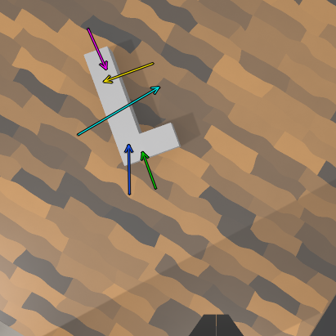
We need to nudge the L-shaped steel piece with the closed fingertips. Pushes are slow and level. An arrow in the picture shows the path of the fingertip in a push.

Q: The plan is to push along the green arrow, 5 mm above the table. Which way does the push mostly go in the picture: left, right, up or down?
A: up

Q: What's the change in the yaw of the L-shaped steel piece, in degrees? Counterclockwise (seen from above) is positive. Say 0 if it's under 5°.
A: 0
